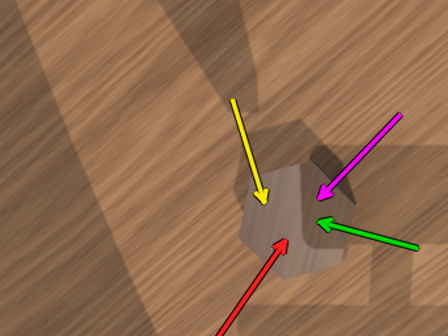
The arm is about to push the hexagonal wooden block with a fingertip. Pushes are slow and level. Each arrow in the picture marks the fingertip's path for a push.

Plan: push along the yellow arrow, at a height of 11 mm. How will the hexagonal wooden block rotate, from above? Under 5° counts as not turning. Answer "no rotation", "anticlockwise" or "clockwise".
anticlockwise
